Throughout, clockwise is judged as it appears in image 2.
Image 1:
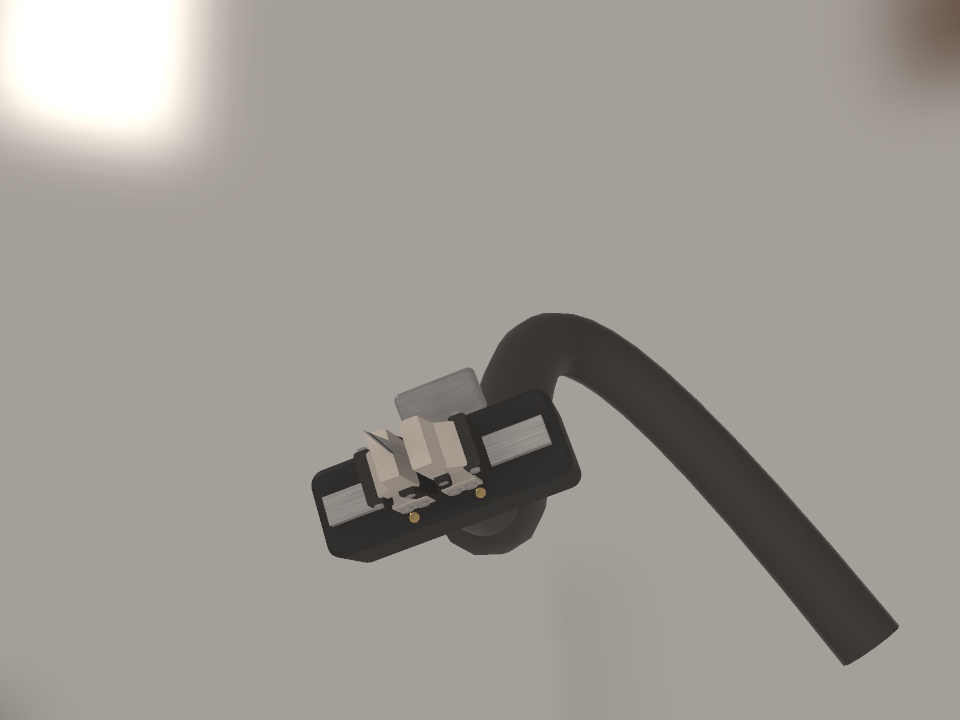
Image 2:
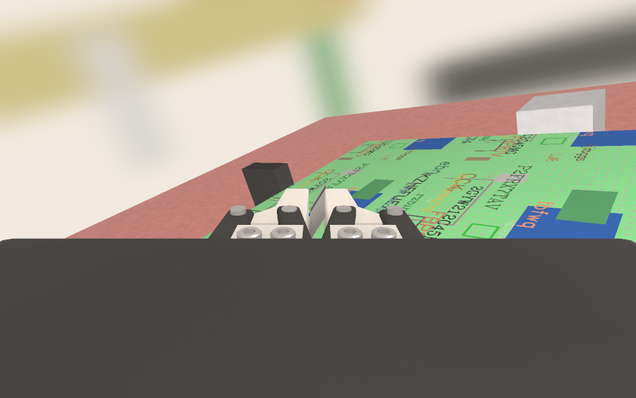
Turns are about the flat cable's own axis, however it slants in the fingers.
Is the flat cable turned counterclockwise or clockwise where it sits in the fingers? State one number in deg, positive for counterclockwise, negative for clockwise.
-31

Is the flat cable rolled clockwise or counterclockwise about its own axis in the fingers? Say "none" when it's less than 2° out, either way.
clockwise

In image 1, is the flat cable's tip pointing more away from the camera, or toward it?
toward

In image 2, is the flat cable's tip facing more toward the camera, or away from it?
away
